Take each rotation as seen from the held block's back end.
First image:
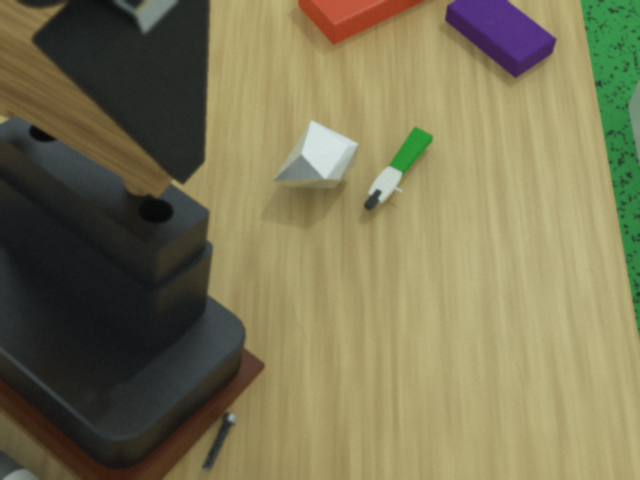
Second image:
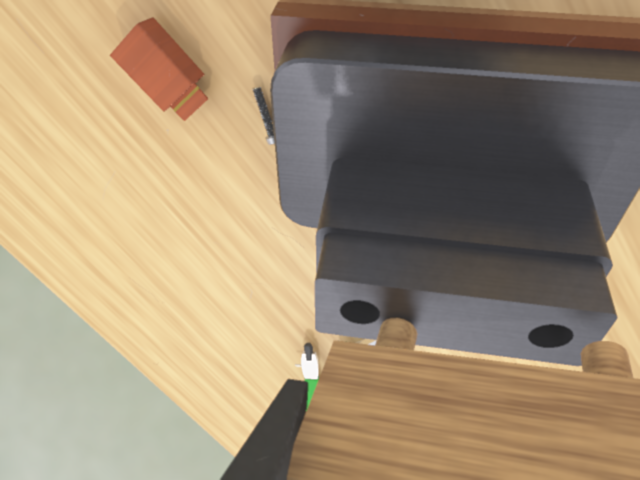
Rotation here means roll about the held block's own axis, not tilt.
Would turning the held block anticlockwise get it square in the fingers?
No

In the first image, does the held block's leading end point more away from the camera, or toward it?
Away

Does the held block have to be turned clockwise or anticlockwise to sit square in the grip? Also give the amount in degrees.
Clockwise, 9.9°
